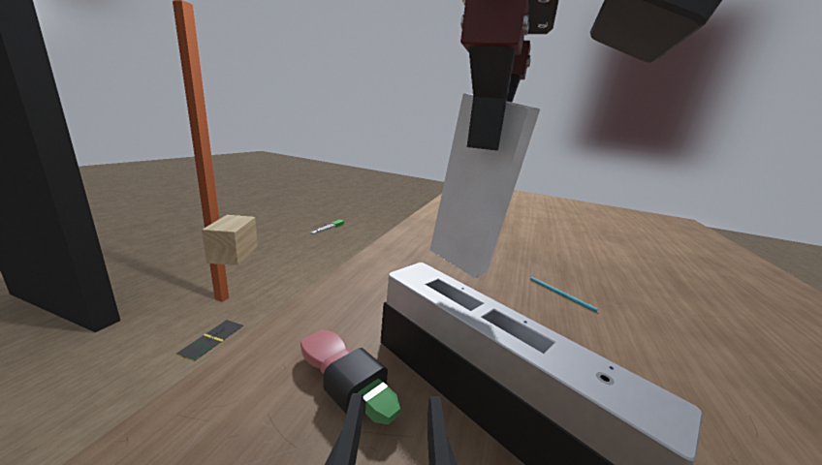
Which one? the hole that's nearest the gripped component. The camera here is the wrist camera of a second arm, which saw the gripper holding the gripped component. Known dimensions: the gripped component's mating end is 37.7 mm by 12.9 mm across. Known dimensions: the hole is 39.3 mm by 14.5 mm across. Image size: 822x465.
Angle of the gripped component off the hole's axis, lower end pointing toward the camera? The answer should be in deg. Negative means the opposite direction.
-7
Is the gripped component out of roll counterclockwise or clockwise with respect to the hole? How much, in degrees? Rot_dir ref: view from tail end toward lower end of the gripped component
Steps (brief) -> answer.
Across its lower end, its midline runs from [435, 247] to [481, 275]
Matched to the hole, that would run from [436, 247] to [480, 275]
So it's rolled about 2° counterclockwise
Answer: counterclockwise, 2°
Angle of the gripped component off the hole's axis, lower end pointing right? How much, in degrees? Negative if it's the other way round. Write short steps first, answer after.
Lower end at [457, 261]
50 mm back along its center line: [476, 188]
If it were straight, that would be at [470, 185]
The difference has a component of 6.9 px right
At about 1.74 px/mm, that's 6.9 / 1.74 = 4.0 mm
Its tail end leans asin(4.0 / 50) = 5° that way, so its lower end points left
Answer: -5
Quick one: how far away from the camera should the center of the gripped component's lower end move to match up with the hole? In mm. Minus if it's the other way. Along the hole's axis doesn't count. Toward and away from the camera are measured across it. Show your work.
Lower end at [457, 261], hole at [453, 293]
Gap along the axis ≈ 24.1 mm
Pushed straight in, it lands at [452, 293]
Its miss has a component of 0.1 px away from the camera
Scale that way ≈ 0.75 px/mm
Offset = 0.1 / 0.75 = 0.1 mm
Answer: -0.1
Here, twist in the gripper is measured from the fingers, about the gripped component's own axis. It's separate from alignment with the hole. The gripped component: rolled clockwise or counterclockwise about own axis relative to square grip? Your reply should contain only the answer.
clockwise
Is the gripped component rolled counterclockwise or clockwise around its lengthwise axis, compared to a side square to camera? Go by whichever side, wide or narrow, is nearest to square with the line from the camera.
clockwise
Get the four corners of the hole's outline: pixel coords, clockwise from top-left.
[424, 284], [438, 278], [483, 303], [470, 310]
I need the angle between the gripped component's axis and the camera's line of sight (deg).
59°
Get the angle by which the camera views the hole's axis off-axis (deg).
60°
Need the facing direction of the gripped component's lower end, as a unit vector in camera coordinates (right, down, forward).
[-0.16, 0.87, 0.47]
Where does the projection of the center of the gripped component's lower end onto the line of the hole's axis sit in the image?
[458, 261]
